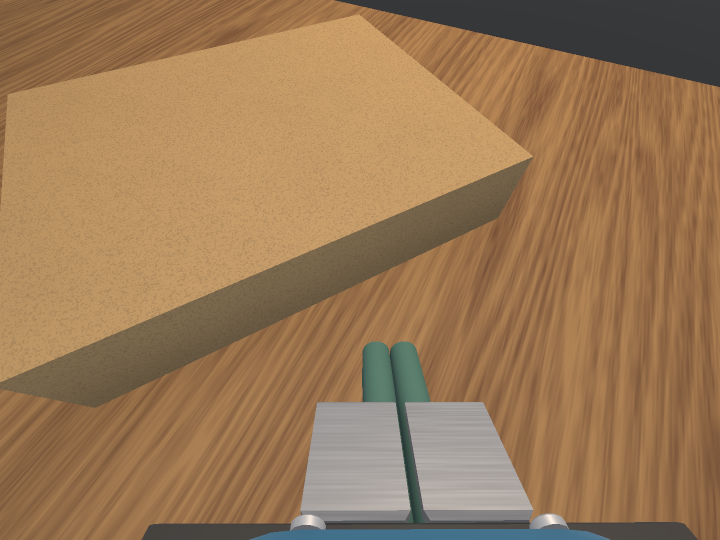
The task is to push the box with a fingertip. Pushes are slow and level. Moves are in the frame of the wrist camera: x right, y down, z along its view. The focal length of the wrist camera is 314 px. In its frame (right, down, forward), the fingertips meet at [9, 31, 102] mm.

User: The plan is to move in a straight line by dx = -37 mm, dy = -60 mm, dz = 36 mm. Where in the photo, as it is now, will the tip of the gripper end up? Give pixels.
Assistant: [296, 204]

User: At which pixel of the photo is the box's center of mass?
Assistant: [262, 158]

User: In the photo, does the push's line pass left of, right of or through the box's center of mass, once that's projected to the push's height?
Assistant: Through it

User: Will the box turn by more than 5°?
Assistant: No

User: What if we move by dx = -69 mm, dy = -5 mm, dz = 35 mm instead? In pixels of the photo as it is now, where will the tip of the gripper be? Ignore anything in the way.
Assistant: [224, 329]

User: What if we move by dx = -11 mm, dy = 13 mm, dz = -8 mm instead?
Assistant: [356, 416]

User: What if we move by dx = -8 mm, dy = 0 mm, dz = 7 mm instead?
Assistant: [364, 358]
